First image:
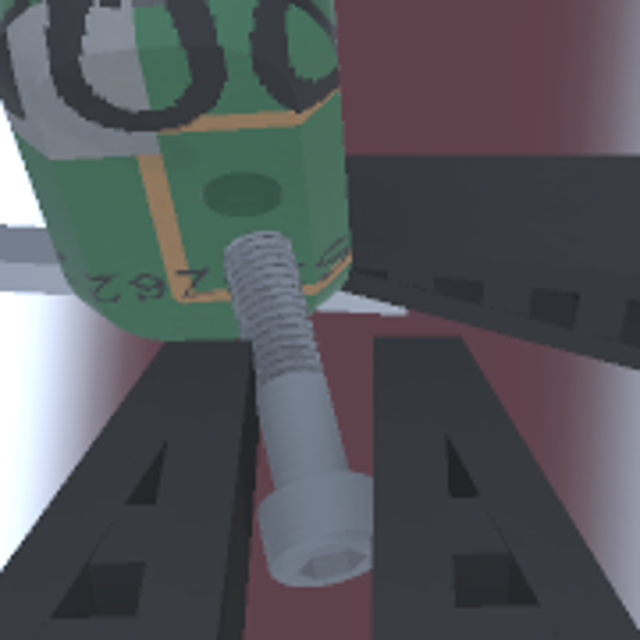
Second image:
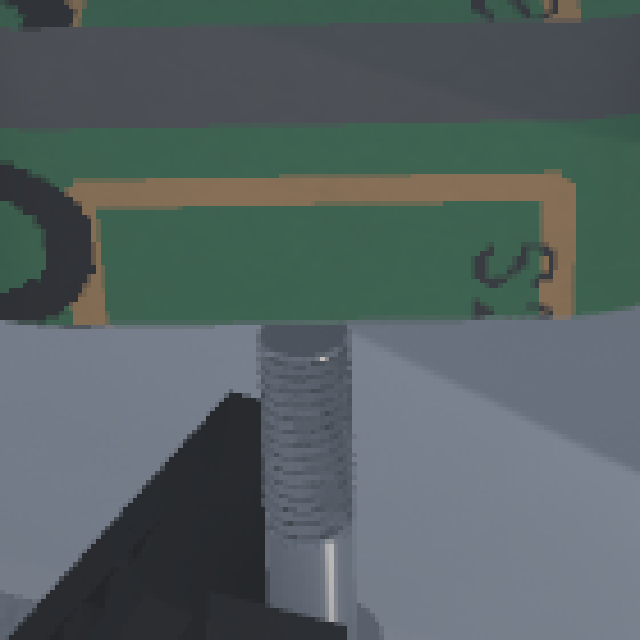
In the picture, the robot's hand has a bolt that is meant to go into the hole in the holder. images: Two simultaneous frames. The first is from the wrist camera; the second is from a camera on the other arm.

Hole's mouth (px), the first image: [242, 195]
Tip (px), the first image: [256, 249]
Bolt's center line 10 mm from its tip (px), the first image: [294, 406]
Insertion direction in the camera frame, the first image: [-0.09, -0.84, 0.53]
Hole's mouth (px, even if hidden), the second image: [282, 264]
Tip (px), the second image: [303, 332]
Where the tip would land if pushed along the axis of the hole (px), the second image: [301, 274]
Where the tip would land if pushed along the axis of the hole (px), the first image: [255, 202]

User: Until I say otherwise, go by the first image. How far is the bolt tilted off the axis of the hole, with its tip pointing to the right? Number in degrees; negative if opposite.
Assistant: -10

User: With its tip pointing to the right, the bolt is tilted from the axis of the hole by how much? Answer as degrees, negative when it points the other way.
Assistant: -10

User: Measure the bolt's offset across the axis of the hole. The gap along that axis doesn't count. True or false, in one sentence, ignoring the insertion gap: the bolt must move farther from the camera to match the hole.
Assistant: False, it must not move farther from the camera.

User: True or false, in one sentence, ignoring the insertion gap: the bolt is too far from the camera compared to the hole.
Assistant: True, it is too far from the camera.

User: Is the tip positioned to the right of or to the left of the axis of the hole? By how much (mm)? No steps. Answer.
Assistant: Right, 0.7 mm

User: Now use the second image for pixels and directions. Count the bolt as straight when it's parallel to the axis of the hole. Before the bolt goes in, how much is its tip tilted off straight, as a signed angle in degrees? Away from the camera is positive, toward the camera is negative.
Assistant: +10°

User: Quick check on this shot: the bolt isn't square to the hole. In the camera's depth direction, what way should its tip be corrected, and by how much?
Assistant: Toward the camera, 10°
